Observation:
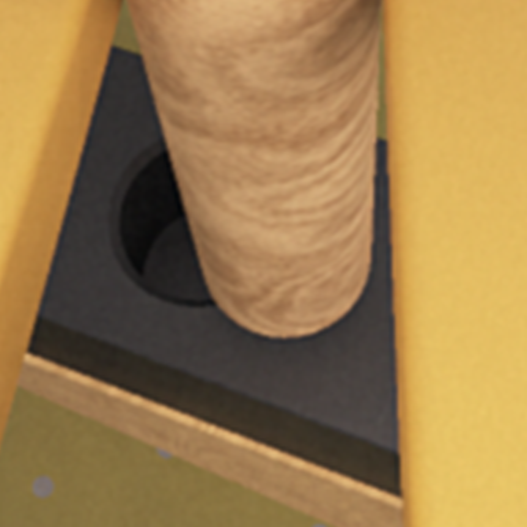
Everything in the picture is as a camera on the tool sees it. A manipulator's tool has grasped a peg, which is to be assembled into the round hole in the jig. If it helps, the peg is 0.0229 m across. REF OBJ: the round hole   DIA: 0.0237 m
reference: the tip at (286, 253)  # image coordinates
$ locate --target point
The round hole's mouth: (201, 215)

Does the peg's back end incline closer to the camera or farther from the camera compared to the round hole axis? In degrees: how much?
0°
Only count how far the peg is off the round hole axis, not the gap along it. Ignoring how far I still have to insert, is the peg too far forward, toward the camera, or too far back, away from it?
It's too far forward.
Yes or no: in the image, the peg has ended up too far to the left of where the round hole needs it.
No
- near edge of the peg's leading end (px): (303, 334)
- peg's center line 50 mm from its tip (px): (269, 110)
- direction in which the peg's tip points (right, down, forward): [0.00, 0.47, 0.89]
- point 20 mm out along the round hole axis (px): (188, 165)
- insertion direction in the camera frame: [0.00, 0.46, 0.89]
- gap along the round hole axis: 6.8 mm
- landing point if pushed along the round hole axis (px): (288, 268)
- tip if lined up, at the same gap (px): (197, 199)
